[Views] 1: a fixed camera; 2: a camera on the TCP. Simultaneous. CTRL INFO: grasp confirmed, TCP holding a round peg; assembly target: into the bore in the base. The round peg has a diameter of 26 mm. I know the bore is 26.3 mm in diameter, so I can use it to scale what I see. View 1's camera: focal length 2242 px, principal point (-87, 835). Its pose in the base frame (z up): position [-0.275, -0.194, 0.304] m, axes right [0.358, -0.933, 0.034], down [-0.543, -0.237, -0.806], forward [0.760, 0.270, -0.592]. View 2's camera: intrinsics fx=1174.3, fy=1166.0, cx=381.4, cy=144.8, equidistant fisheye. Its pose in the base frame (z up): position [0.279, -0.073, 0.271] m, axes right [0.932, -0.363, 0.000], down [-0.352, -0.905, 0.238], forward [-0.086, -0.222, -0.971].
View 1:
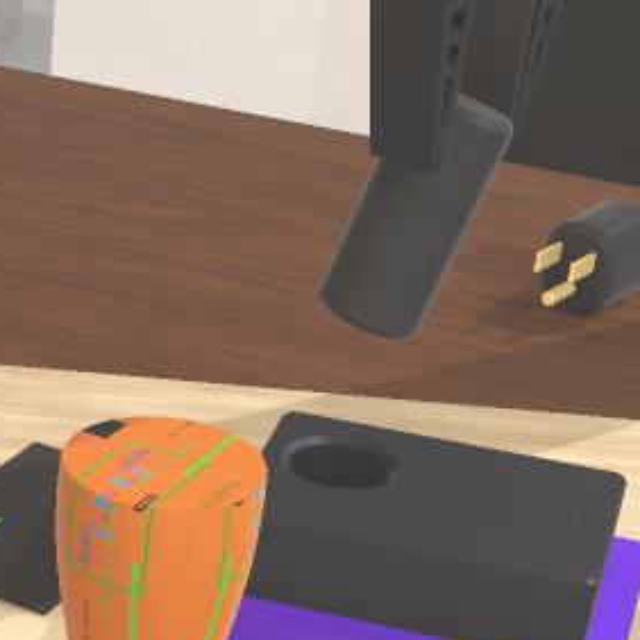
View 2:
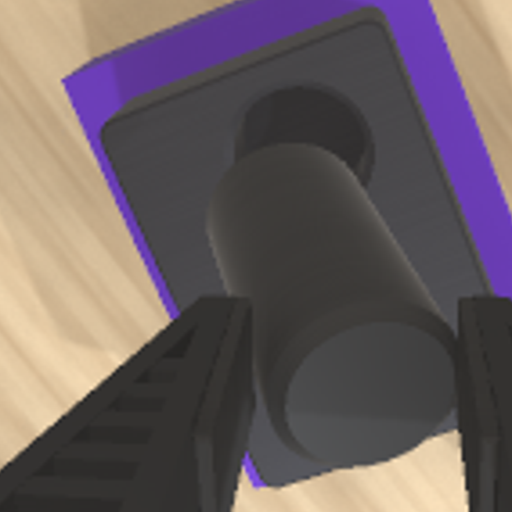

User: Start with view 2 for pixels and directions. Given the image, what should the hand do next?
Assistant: Swing the round peg's rear end 16 degrees left and 9 degrees toward the top of the picture, pivoting on its tip. Then guide it straight in.
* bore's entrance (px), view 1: (340, 461)
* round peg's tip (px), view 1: (363, 319)
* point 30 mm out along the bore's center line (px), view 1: (358, 350)
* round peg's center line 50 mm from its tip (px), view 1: (457, 120)
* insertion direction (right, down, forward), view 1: [-0.03, 0.81, 0.59]
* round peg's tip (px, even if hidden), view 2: (283, 210)
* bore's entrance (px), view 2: (299, 153)
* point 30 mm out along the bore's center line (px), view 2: (287, 196)
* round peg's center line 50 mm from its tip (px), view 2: (362, 377)
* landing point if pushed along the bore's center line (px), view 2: (299, 154)
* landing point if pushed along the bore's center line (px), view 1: (340, 461)

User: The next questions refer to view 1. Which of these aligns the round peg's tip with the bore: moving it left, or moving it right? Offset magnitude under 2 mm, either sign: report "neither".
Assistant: neither

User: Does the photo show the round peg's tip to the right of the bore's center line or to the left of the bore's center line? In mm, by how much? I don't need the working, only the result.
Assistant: right, 0.1 mm

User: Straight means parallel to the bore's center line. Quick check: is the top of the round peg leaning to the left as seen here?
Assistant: No.
